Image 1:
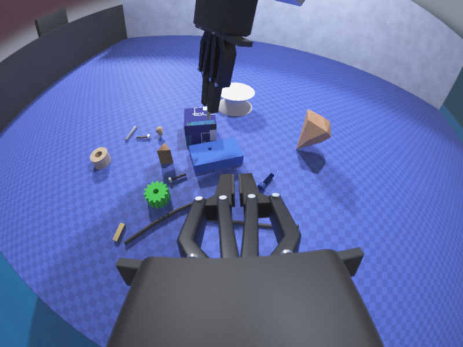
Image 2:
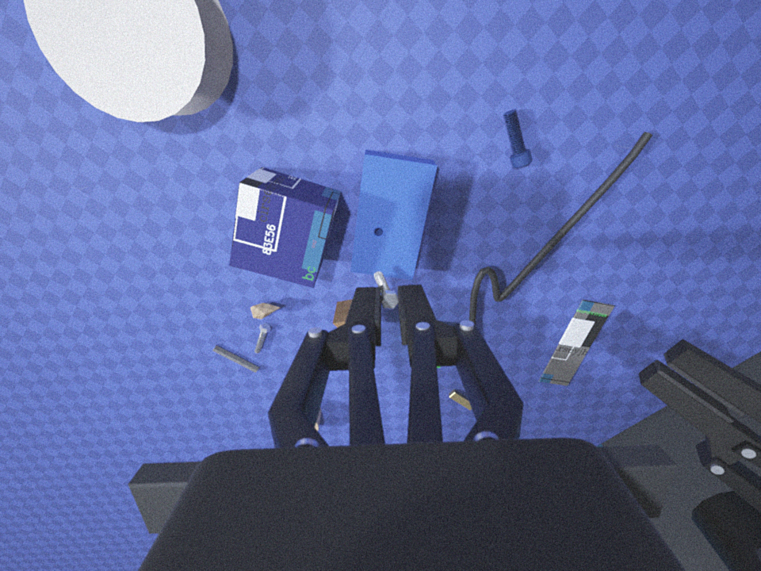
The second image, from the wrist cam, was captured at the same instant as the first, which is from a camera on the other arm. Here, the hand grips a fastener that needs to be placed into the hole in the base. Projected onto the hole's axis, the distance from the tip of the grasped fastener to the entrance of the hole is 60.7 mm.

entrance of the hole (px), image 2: [378, 232]
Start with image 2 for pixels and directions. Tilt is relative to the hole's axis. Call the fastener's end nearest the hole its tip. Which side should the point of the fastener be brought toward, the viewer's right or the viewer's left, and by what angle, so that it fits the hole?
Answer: The viewer's right, 11°
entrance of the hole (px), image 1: [209, 148]
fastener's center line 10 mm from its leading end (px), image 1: [208, 113]
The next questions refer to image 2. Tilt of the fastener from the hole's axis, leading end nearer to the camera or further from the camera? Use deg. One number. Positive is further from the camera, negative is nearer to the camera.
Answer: 2
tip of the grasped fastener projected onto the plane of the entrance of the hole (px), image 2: [378, 234]
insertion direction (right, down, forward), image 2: [0.00, -0.48, 0.88]
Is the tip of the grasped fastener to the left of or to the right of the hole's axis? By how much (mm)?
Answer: 0 mm
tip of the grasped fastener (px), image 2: [378, 275]
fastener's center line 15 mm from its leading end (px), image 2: [384, 288]
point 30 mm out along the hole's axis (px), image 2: [378, 250]
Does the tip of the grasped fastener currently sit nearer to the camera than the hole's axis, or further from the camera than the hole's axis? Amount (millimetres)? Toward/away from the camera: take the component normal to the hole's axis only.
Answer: 1 mm further
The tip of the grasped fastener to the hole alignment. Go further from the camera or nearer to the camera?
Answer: nearer
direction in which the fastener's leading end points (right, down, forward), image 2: [-0.19, -0.44, 0.88]
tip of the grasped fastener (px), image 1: [208, 118]
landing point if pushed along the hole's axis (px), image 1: [209, 148]
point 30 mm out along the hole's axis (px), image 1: [209, 134]
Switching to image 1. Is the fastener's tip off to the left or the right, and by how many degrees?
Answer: The left, 5°
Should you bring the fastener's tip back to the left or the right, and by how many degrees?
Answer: The right, 5°
